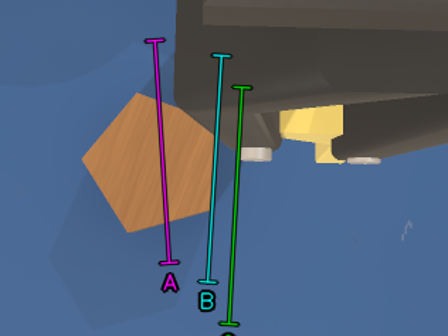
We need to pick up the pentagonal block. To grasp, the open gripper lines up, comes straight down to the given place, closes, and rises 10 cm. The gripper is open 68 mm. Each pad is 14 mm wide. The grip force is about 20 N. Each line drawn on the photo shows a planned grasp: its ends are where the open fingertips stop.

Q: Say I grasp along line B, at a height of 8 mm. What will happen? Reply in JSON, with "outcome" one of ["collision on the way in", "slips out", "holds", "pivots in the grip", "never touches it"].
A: {"outcome": "holds"}
